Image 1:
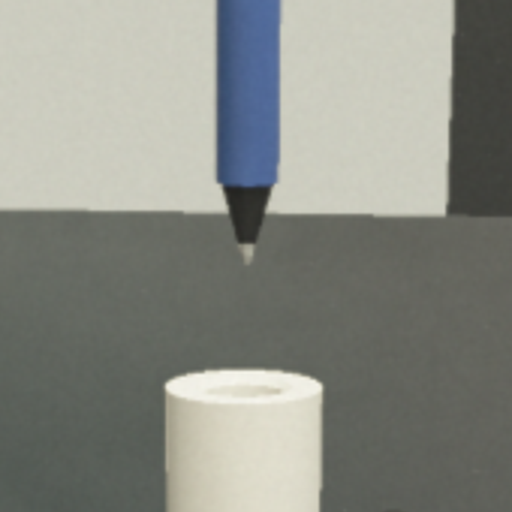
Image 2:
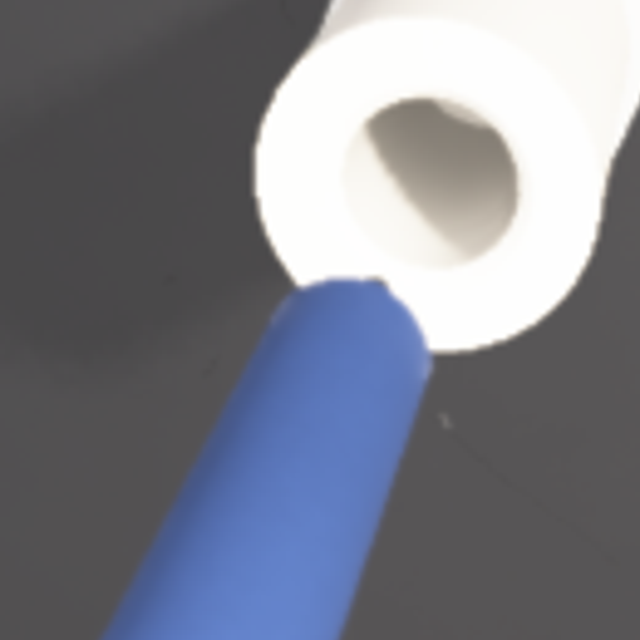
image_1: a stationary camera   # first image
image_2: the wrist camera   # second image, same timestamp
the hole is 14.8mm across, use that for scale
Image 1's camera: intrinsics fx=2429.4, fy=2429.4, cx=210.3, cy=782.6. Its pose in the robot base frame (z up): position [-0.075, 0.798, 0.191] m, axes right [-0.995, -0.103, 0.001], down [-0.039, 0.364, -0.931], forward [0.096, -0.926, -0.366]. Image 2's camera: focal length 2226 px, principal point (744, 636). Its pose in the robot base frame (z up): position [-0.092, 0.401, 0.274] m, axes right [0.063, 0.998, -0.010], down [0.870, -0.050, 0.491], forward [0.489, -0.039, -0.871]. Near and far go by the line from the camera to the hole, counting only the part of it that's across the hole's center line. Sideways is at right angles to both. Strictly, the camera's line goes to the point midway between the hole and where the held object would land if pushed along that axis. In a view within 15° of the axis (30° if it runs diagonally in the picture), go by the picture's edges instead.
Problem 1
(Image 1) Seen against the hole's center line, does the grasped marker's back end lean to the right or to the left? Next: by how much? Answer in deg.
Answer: 0°
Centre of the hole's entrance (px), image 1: (243, 386)
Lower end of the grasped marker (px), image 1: (246, 262)
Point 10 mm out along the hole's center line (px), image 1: (244, 330)
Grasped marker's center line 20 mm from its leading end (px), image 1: (247, 145)
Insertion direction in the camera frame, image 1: [0.00, 0.93, 0.37]
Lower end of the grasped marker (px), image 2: (380, 280)
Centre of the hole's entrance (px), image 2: (428, 190)
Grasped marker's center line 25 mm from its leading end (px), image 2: (320, 419)
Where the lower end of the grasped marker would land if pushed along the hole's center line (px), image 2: (421, 186)
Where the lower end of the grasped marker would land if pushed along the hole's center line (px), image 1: (246, 386)
